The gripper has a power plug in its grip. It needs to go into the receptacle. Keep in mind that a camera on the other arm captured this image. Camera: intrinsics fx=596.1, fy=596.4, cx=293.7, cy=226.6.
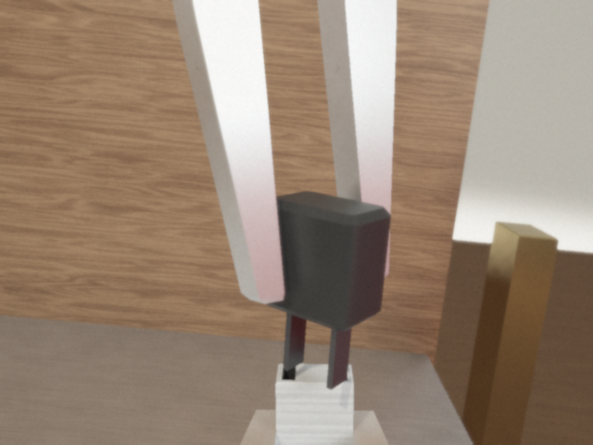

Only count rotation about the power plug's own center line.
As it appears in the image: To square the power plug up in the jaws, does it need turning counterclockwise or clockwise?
Clockwise
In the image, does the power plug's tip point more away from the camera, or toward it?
Away
